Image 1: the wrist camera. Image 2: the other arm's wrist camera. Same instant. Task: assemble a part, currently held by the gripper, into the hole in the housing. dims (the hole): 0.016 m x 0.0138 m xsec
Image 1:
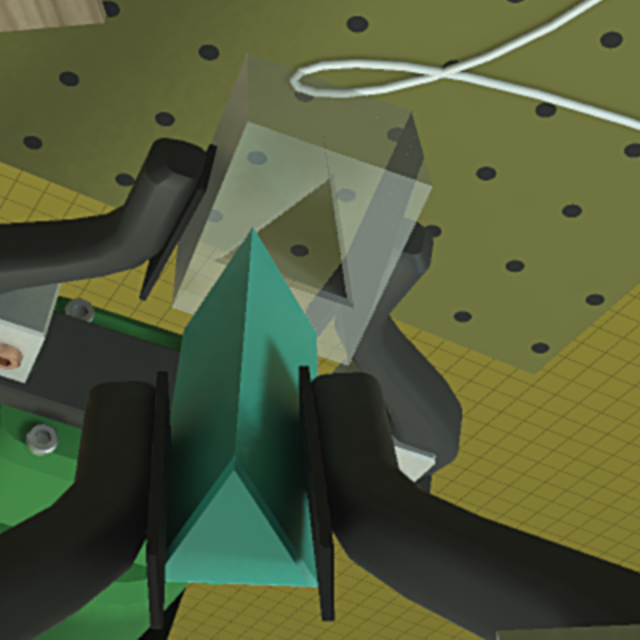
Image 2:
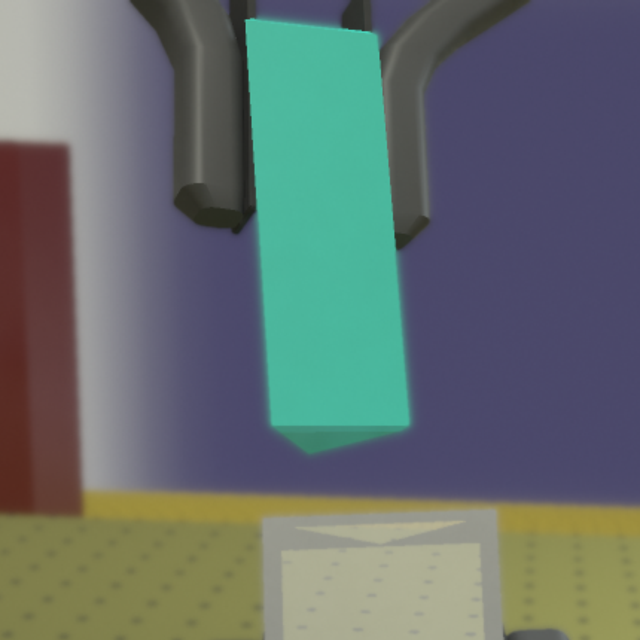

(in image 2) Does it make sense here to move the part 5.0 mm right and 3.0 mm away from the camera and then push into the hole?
Not yet. Swing the part's tail end 2° right, pivoting on its tip. Turn it 20° clockwise, as seen from its tail end. Then make that move, and push it straight in.

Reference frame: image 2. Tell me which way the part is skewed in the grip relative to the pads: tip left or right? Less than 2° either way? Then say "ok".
Right

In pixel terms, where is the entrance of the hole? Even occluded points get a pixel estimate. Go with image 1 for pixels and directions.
[299, 248]

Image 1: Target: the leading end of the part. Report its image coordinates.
[251, 295]

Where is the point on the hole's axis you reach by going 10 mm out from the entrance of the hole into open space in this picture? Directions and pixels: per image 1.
[303, 288]

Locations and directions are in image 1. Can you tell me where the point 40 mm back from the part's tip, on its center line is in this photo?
[235, 505]

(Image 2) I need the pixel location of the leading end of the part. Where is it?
[329, 439]

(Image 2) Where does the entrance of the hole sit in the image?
[380, 531]

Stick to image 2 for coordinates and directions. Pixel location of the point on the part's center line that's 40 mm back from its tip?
[304, 89]

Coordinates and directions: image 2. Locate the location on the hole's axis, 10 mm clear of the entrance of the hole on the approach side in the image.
[376, 439]

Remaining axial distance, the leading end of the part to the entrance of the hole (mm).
9.5 mm

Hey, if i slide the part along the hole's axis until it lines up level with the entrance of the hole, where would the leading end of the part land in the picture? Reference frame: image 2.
[332, 528]

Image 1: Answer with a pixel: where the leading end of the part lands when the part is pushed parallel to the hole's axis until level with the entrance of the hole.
[250, 256]
